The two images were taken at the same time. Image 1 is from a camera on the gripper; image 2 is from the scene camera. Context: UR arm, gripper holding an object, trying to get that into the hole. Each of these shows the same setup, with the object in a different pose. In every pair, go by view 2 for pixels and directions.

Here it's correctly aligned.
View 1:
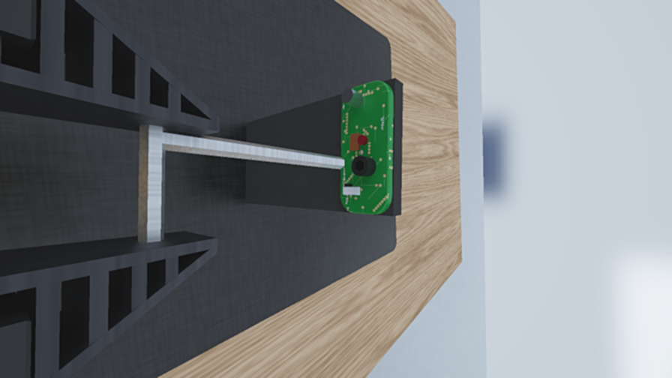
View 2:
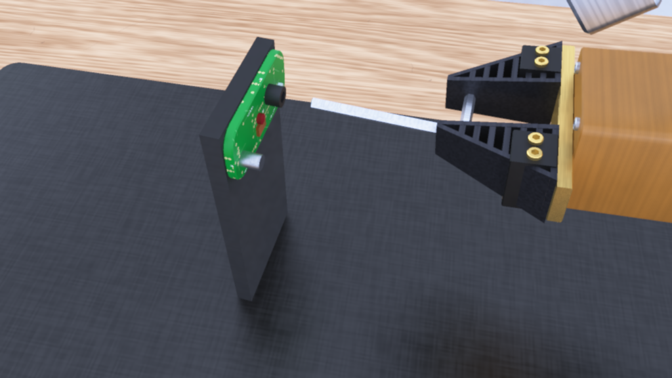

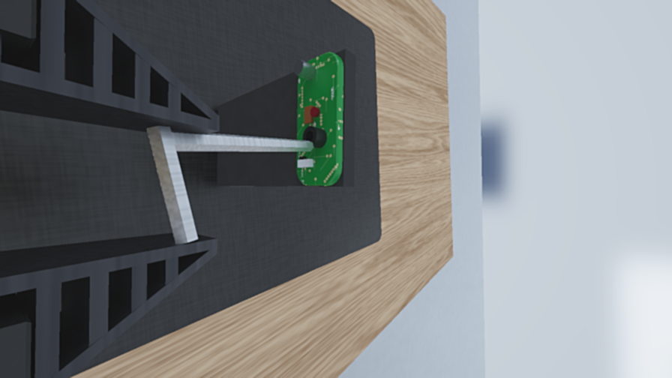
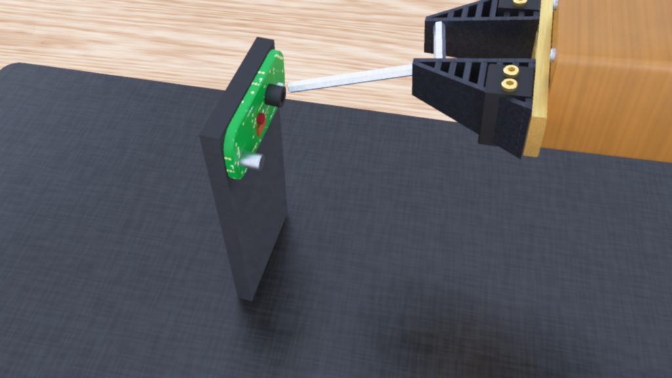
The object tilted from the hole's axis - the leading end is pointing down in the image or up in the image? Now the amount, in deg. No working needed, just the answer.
Down, 18°
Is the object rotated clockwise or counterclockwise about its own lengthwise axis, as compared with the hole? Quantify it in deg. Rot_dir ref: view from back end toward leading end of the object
Counterclockwise, 10°
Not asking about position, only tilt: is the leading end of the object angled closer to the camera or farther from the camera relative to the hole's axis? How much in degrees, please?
Farther, 6°
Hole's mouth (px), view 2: (282, 97)

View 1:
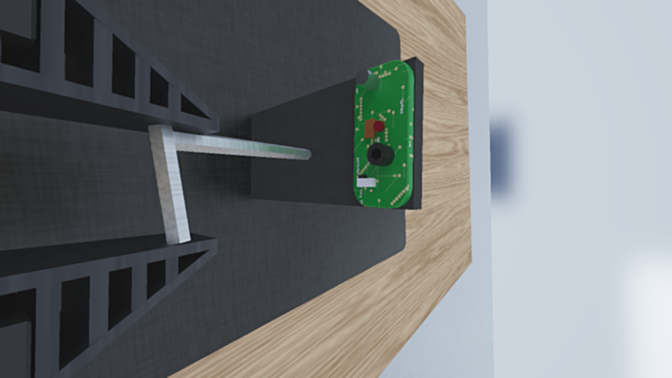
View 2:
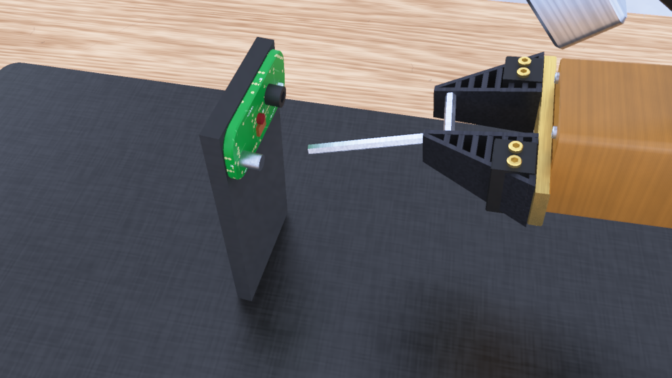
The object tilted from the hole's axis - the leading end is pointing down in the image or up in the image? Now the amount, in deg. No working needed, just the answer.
Down, 17°
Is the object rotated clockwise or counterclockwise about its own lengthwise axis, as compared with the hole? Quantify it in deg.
Counterclockwise, 8°
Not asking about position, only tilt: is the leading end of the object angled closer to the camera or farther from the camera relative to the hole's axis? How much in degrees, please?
Farther, 12°
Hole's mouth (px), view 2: (282, 97)
